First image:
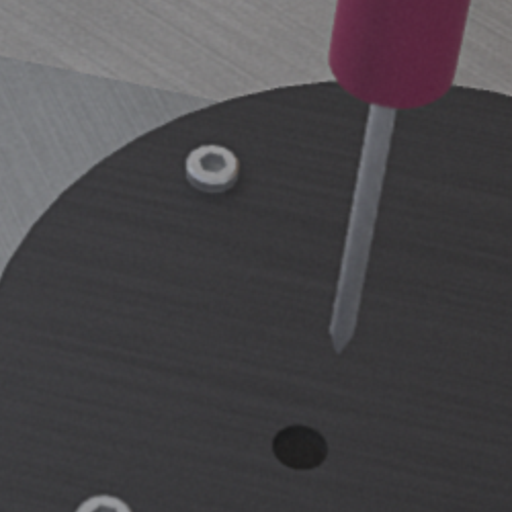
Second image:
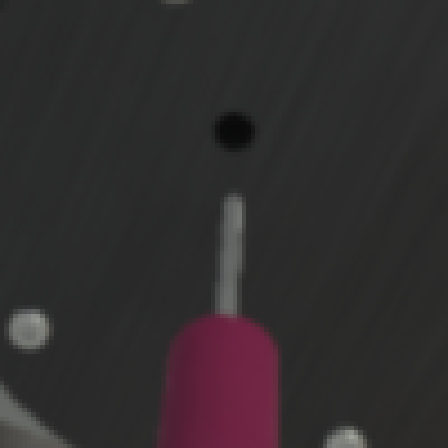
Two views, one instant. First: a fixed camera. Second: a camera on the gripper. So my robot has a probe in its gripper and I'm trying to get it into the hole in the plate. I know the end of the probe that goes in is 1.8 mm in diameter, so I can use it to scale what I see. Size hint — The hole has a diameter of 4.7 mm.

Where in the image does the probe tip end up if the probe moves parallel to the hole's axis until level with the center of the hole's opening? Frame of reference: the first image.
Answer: (323, 443)
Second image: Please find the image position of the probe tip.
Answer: (233, 193)
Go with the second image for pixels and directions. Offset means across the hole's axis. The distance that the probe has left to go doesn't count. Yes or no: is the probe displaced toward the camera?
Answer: No
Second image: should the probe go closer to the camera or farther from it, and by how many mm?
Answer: closer to the camera, 2 mm
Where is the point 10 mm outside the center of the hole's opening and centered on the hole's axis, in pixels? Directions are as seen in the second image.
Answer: (232, 167)
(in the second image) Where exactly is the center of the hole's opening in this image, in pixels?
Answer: (233, 132)
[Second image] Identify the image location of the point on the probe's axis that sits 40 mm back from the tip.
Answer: (220, 403)
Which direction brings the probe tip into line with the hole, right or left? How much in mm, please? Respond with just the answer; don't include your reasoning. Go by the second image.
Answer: 0 mm
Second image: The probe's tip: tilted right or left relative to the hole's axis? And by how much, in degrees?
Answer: right, 1°
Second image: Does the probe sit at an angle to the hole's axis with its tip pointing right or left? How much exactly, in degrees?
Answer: right, 1°
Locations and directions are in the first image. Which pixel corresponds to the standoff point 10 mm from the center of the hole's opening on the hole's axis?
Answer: (311, 372)
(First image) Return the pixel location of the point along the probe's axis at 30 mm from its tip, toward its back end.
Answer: (385, 96)
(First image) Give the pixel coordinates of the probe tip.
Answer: (338, 352)
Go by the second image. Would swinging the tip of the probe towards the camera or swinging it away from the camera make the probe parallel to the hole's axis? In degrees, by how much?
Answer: away, 1°
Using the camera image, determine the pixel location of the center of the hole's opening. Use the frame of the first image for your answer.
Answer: (300, 447)
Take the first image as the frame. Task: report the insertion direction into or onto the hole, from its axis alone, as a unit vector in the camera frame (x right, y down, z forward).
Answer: [-0.03, 0.72, 0.70]
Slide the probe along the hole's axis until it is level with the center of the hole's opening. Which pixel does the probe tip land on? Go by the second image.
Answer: (235, 149)
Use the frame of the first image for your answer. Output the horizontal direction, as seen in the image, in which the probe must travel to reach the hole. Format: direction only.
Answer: left
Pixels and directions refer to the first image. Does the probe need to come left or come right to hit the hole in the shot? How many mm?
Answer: Left, 2 mm
